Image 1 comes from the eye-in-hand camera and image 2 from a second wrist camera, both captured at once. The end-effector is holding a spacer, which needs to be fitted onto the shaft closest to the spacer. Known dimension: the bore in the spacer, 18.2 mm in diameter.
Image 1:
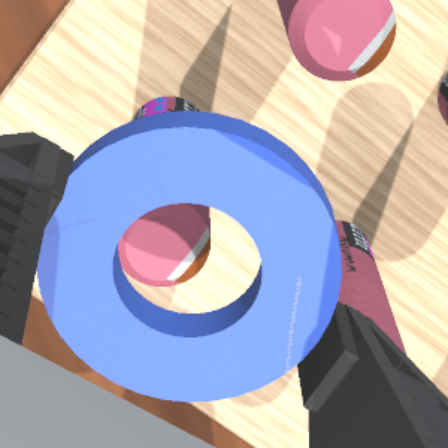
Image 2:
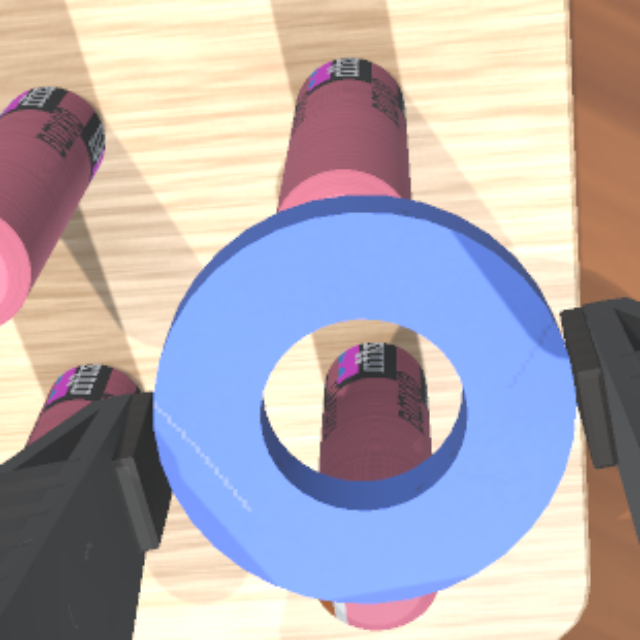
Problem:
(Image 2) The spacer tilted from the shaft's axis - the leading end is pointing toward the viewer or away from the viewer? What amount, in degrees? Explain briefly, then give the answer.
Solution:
Leading end at (362, 390)
10 mm back along its center line: (364, 433)
If it were straight, that would be at (361, 438)
The difference has a component of 5.1 px toward the viewer
At about 10.5 px/mm, that's 5.1 / 10.5 = 0.5 mm
Its rear end leans asin(0.5 / 10) = 3° that way, so its leading end points away from the viewer
Answer: Away, 3°
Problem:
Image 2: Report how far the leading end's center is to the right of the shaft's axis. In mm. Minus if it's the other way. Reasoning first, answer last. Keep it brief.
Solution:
Leading end at (362, 390), shaft at (343, 243)
Gap along the axis ≈ 17.2 mm
Pushed straight on, it lands at (363, 321)
Its miss has a component of 23.2 px to the right
Scale that way ≈ 9.98 px/mm
Offset = 23.2 / 9.98 = 2.3 mm
Answer: +2.3
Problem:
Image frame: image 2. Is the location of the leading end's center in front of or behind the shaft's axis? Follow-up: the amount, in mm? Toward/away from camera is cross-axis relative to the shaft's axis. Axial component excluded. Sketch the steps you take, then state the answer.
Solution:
Image 2: leading end at (362, 390), shaft at (343, 243)
Image 1: leading end at (189, 250), shaft at (161, 248)
Let g be the gap along the axis, d the offset away from image 2's camera, and s the offset to the right in image 2
s ≈ 2.3 mm
In image 2 it looks 13.3 mm out along the axis: 0.33 g + 0.94 d - 0.02 s = 13.3
In image 1 it looks 0.0 mm out along the axis: 0.41 g - 0.69 d - 0.6 s = 0.0
Solving: g = 17.1 mm, d = 8.2 mm
Answer: Behind, 8.2 mm
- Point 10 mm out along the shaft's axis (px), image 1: (159, 278)
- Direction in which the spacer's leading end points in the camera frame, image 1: [0.11, -0.41, 0.91]
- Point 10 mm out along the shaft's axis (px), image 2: (341, 278)
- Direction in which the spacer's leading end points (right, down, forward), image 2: [0.04, -0.35, 0.94]
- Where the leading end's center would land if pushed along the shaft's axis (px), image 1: (190, 199)
